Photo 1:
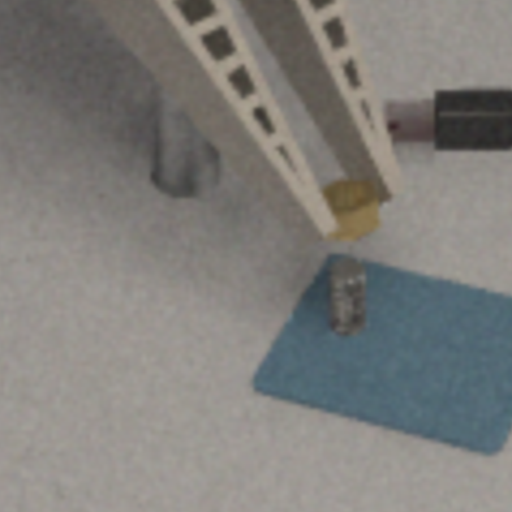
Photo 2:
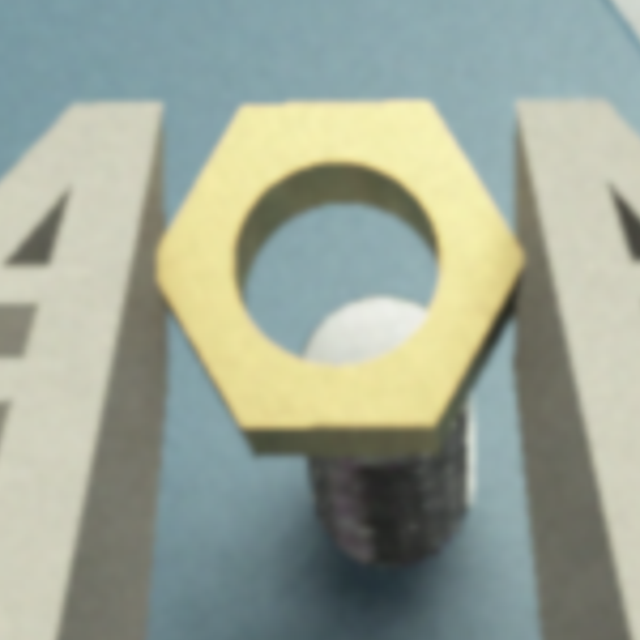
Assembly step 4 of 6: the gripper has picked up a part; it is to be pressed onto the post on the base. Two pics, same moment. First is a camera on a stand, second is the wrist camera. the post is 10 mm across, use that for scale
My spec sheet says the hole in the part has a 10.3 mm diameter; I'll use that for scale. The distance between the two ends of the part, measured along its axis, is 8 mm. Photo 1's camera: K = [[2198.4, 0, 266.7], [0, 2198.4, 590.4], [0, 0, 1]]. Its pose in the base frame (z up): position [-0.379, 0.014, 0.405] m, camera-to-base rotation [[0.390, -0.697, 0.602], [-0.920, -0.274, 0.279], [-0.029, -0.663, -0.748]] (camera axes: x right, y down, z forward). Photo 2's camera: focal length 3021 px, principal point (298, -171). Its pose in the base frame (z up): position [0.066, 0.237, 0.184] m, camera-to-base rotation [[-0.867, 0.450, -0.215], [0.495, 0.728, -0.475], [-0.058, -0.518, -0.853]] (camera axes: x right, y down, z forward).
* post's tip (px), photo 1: (346, 269)
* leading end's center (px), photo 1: (348, 224)
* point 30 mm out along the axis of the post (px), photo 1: (346, 178)
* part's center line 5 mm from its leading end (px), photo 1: (346, 207)
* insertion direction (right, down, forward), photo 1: [0.03, 0.66, 0.75]
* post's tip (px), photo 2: (382, 375)
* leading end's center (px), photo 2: (344, 301)
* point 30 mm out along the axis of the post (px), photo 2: (360, 143)
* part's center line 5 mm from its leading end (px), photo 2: (340, 278)
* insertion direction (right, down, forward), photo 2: [0.06, 0.52, 0.85]
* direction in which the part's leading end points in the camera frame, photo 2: [0.06, 0.37, 0.93]
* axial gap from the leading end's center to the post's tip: 14 mm
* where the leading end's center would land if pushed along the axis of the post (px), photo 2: (355, 397)
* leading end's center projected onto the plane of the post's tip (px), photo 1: (348, 264)

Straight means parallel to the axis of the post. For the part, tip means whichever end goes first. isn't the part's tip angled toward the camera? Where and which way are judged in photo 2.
no

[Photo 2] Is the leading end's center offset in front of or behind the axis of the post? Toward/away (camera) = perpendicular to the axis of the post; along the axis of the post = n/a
in front

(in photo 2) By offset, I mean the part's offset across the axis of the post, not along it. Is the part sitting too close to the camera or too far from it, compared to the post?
Too close

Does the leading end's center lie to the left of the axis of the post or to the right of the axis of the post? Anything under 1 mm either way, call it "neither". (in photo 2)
left

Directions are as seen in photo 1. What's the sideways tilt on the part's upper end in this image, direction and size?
Left, 5.6°

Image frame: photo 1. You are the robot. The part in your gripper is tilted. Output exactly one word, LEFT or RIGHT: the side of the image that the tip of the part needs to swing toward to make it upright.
LEFT
